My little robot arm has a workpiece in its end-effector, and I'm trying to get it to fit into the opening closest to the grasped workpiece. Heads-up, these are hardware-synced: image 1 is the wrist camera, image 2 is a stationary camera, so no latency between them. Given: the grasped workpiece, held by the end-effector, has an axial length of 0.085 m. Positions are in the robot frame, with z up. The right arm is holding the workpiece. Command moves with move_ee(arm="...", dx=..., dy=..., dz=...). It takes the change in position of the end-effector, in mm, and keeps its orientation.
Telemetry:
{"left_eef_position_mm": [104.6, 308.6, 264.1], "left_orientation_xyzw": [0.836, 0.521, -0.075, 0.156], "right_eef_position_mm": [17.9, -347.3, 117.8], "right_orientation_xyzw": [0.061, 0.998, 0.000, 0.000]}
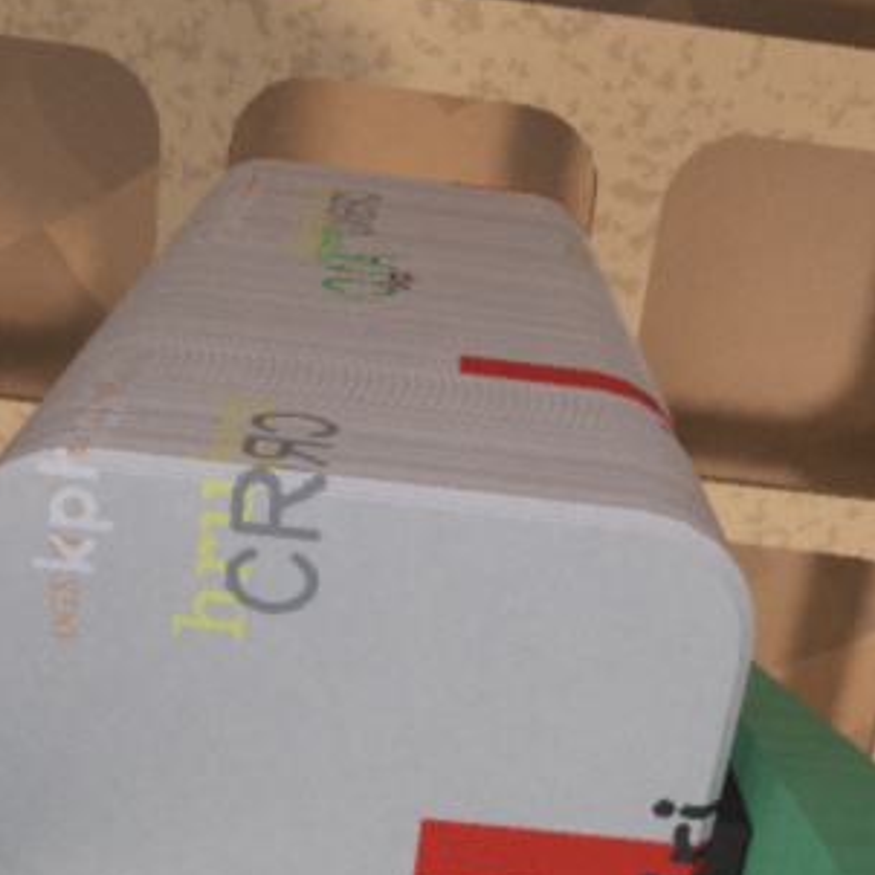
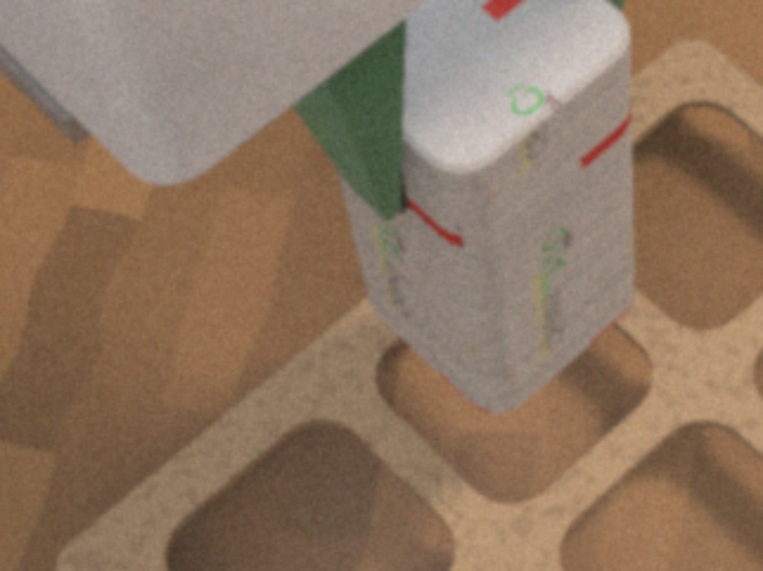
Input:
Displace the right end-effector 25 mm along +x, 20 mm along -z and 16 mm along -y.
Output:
move_ee(arm="right", dx=25.0, dy=-16.0, dz=-20.0)
